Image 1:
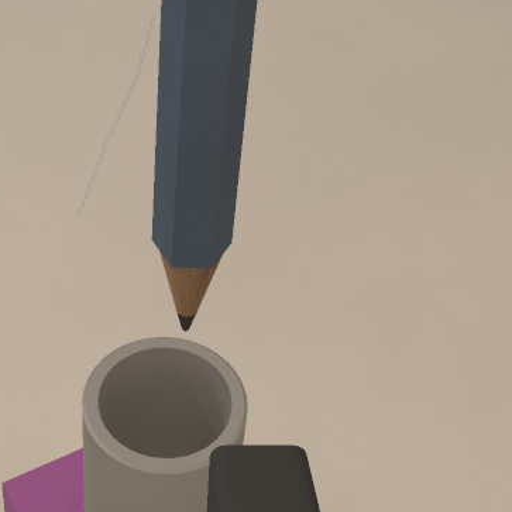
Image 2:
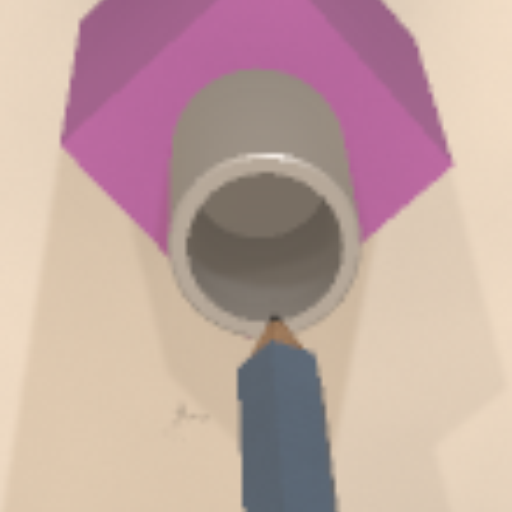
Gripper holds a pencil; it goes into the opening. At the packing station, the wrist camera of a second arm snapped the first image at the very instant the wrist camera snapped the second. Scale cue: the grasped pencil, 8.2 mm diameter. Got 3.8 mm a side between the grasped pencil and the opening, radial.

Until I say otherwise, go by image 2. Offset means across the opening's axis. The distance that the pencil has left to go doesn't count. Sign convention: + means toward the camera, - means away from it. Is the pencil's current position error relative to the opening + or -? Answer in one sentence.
The error is -.
